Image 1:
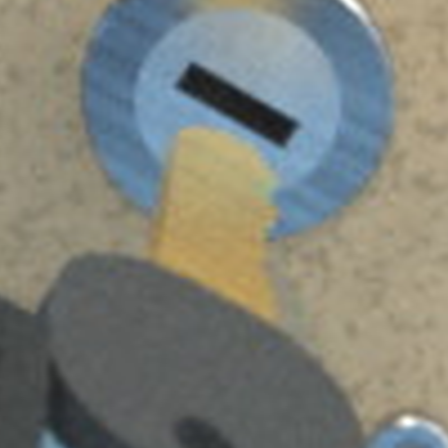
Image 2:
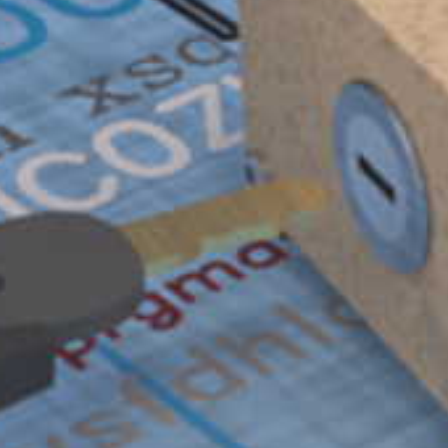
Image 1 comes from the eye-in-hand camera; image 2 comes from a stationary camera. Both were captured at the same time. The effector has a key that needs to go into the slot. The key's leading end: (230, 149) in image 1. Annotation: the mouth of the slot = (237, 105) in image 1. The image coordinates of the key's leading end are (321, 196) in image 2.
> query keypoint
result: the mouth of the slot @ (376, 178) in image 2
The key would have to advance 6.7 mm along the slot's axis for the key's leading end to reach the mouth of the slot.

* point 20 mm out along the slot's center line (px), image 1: (222, 239)
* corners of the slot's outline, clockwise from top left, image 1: (191, 60), (301, 122), (283, 149), (173, 87)
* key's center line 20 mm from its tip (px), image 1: (212, 292)
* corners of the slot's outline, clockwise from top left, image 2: (357, 149), (395, 188), (395, 207), (357, 168)
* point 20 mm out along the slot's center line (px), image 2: (209, 228)
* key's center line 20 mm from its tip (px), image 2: (152, 246)
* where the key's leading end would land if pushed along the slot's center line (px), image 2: (376, 179)
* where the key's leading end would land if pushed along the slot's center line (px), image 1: (235, 107)
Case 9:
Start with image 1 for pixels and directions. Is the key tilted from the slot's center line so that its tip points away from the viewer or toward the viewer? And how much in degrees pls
0°
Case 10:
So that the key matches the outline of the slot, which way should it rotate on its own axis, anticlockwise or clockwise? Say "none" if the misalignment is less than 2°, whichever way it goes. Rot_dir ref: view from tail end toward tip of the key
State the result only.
none
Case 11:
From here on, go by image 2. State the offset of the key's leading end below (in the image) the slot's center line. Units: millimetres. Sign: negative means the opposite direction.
0
